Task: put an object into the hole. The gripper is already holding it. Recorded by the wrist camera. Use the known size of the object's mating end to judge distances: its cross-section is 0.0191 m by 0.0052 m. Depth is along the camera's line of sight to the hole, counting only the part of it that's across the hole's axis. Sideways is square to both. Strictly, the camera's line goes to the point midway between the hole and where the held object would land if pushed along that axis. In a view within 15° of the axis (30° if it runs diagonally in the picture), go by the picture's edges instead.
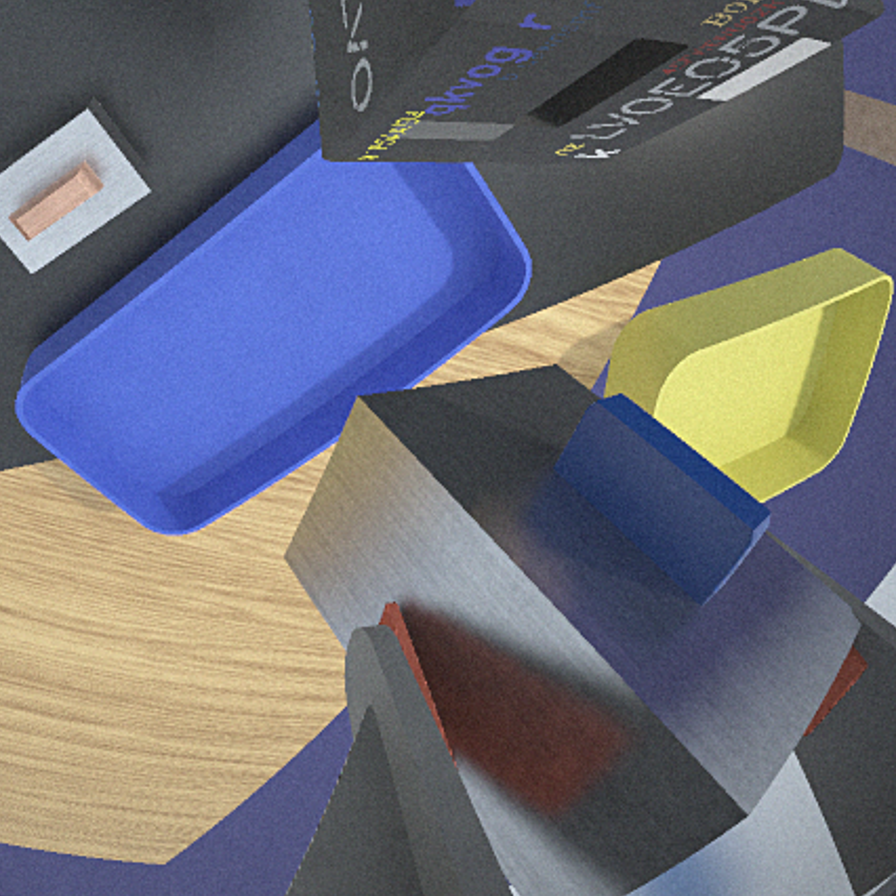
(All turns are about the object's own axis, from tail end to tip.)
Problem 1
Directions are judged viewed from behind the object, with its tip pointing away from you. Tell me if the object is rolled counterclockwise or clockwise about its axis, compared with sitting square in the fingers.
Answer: clockwise
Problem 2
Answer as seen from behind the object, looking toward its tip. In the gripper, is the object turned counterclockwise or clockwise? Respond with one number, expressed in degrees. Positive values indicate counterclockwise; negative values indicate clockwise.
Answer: -19.6
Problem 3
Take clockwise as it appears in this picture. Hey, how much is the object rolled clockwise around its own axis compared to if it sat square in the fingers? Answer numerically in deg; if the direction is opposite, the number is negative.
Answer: -19.6
